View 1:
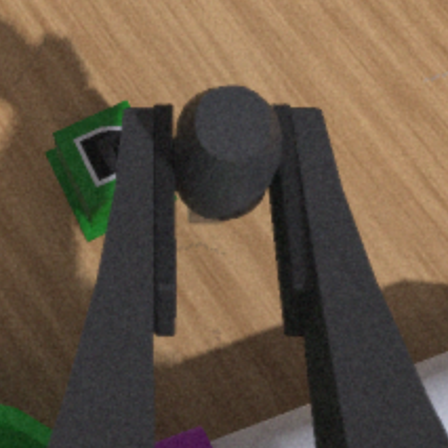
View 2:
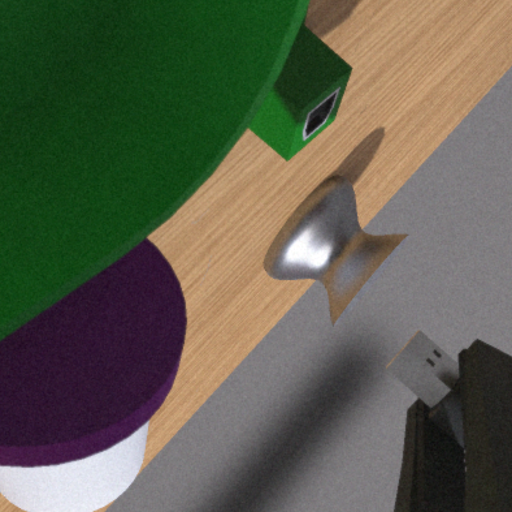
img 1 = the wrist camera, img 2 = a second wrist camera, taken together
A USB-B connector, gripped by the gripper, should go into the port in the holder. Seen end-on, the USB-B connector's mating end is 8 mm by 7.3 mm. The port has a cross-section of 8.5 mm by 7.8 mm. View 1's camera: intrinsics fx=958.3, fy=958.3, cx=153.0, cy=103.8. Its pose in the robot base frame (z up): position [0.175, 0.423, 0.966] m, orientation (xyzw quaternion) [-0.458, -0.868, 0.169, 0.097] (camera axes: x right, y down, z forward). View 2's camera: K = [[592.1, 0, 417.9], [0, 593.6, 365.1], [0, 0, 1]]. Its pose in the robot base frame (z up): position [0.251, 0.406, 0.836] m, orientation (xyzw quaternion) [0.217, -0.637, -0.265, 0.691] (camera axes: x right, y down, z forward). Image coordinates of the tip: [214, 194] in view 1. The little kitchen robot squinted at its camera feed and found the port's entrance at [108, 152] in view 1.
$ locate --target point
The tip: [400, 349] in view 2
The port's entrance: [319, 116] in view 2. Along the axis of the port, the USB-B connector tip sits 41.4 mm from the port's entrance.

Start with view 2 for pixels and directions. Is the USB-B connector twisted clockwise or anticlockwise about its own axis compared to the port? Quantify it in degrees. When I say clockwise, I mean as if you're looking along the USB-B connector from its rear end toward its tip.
clockwise, 26°
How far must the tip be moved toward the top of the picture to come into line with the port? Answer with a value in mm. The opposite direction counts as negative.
+24.0
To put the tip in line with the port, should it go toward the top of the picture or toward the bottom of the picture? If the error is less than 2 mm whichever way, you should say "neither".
up
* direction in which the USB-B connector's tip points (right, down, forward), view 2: [-0.75, -0.66, -0.04]
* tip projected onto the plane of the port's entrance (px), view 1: [197, 264]
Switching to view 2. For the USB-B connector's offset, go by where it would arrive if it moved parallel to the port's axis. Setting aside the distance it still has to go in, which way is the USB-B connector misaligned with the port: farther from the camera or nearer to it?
Nearer
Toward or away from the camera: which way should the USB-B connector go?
Away from the camera
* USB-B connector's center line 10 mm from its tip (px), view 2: [440, 384]
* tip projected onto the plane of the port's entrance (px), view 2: [229, 206]
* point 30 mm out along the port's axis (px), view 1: [102, 86]
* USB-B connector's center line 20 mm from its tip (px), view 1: [225, 153]
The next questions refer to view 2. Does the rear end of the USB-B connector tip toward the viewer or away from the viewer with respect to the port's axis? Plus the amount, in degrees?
toward, 3°
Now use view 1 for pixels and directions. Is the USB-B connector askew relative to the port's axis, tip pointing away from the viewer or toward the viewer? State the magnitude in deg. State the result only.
away, 4°
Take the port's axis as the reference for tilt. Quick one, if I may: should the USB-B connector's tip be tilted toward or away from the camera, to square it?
Toward
